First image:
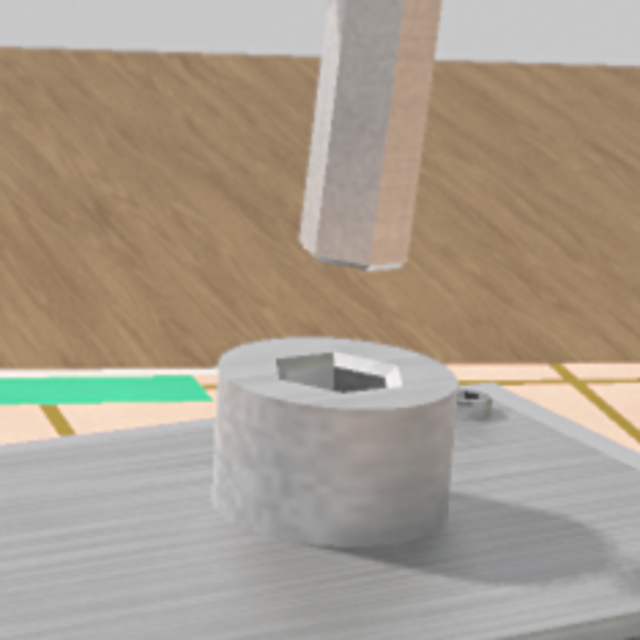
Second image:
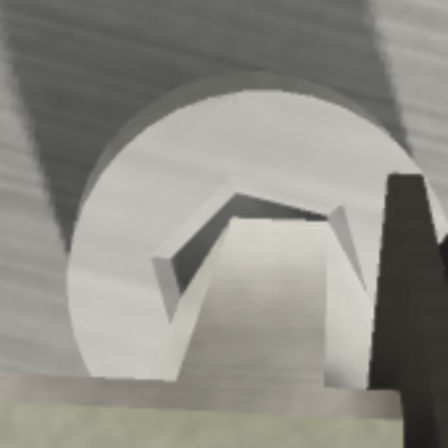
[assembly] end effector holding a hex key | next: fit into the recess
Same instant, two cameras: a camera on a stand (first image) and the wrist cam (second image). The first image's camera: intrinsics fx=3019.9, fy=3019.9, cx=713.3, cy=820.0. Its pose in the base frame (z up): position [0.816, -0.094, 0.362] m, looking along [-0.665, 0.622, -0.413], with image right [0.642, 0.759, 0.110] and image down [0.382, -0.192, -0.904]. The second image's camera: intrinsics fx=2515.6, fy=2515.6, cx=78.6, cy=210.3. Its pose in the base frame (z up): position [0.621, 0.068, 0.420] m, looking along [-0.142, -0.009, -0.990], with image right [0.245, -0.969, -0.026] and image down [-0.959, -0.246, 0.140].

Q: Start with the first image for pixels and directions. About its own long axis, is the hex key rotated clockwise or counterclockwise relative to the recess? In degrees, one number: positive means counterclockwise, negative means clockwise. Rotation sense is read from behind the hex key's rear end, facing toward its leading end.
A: 13
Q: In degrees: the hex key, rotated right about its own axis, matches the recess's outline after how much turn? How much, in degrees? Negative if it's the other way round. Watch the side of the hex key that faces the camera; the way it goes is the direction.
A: -13
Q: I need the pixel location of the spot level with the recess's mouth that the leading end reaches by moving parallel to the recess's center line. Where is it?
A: (345, 375)
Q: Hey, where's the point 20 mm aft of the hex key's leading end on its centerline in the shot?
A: (381, 28)
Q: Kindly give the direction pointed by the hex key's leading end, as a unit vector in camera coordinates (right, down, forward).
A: [-0.17, 0.91, 0.37]
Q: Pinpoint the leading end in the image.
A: (352, 258)
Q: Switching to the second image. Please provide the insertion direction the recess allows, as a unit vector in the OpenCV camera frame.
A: [0.03, -0.14, 0.99]
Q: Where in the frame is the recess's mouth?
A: (261, 284)
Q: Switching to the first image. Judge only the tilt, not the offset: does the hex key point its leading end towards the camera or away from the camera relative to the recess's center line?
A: towards
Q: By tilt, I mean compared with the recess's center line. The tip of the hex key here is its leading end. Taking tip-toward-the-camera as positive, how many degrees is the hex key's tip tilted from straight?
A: 2 degrees
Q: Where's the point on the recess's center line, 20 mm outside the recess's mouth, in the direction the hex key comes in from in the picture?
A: (352, 149)
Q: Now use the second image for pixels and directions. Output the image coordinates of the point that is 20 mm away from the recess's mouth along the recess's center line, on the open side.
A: (281, 356)
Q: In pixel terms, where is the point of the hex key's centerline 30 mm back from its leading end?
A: (259, 417)
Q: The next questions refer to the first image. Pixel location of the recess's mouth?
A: (338, 372)
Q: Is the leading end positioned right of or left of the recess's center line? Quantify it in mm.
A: right, 0.6 mm
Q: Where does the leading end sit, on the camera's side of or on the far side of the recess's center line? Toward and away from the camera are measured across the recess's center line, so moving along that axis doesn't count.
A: camera's side
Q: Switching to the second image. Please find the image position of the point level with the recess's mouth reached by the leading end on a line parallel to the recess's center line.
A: (267, 266)
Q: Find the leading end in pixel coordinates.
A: (277, 300)
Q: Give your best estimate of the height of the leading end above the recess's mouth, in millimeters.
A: 10.6 mm
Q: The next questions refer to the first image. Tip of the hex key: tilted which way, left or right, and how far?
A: 4° to the left
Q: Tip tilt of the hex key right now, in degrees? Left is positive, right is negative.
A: +4°
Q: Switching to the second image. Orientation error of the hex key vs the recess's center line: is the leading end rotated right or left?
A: right
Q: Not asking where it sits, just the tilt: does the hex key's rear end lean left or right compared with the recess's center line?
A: left
